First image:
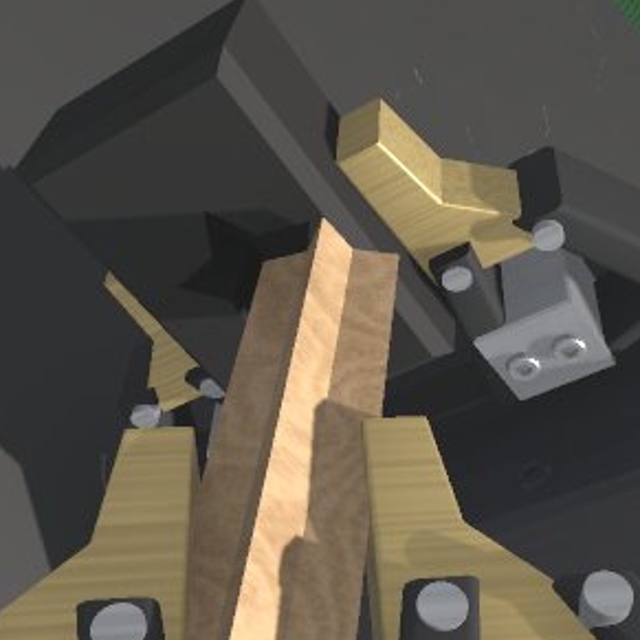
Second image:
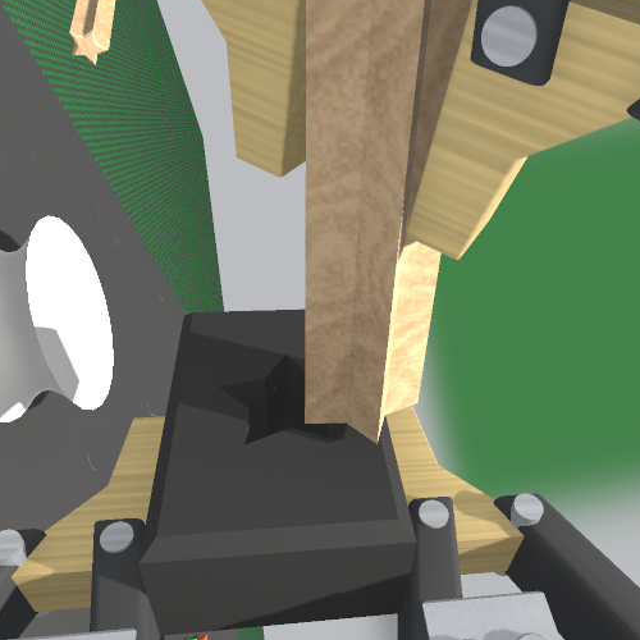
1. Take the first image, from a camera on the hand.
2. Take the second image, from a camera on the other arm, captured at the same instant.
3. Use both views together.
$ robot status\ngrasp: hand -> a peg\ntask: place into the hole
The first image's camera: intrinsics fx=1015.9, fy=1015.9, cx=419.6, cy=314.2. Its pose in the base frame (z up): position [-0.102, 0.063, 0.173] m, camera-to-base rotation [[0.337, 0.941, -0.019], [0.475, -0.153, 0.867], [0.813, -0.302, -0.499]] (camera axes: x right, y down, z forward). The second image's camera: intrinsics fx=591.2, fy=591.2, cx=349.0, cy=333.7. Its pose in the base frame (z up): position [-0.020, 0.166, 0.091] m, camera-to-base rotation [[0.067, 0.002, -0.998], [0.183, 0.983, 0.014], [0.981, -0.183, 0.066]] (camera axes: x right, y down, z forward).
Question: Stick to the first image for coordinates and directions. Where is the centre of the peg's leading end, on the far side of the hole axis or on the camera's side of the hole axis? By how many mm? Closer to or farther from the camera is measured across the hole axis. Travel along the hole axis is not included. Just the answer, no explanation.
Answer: 5.0 mm to the camera's side

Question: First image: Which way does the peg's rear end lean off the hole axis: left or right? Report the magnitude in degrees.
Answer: 0 deg

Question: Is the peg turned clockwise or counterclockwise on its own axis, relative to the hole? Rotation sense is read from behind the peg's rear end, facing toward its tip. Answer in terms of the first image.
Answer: Clockwise

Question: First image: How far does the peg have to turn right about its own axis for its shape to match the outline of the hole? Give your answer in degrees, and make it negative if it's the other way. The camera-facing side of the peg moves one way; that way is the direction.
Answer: -26

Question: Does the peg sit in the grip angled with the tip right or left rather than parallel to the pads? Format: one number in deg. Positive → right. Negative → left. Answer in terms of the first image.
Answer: 10
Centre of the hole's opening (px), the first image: (258, 274)
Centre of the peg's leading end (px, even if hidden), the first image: (335, 271)
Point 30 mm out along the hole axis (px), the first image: (212, 427)
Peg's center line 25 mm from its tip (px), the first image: (311, 399)
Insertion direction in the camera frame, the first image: [0.05, -0.62, 0.78]
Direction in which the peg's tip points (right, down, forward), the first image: [0.05, -0.63, 0.77]
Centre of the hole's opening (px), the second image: (288, 398)
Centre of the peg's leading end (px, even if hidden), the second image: (356, 405)
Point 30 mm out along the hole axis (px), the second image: (286, 232)
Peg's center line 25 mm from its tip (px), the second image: (366, 269)
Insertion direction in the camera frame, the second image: [-0.05, 0.81, 0.58]
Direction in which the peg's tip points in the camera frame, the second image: [-0.05, 0.80, 0.59]
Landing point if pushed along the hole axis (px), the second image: (355, 412)
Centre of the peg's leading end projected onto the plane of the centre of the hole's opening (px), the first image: (336, 264)

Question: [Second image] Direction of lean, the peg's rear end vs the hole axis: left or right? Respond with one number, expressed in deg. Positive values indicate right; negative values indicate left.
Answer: 0
